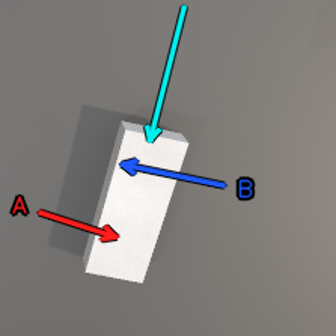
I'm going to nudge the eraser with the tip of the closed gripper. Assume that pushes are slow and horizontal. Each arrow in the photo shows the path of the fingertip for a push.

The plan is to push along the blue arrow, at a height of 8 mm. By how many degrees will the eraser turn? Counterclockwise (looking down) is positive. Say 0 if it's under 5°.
43

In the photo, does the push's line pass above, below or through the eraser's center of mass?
Above it

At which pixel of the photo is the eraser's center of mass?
[132, 204]

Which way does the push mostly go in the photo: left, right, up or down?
left

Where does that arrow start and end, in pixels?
From [223, 185] to [122, 164]
